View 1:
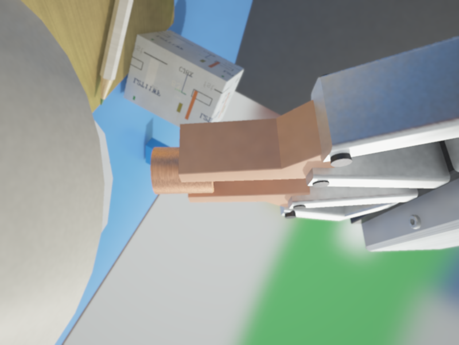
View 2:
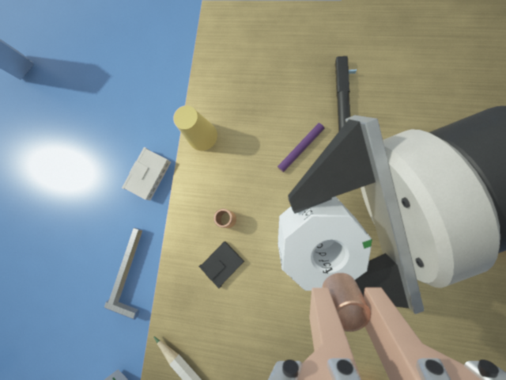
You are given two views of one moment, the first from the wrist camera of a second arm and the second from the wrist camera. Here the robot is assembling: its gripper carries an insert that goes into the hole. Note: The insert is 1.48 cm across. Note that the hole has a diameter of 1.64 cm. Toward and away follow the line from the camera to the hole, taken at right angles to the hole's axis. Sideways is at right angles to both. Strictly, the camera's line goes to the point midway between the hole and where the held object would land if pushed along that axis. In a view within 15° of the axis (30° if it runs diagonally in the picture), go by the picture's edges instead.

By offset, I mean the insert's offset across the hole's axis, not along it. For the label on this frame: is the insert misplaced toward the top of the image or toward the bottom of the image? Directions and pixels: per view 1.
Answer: Top
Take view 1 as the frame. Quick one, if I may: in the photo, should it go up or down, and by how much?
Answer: Down, 1.0 mm
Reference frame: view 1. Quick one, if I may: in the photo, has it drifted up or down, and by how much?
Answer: Up, 1.0 mm
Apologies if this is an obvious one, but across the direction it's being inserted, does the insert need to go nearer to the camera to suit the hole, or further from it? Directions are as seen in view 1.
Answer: nearer
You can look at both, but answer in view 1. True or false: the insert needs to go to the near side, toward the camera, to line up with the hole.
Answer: True
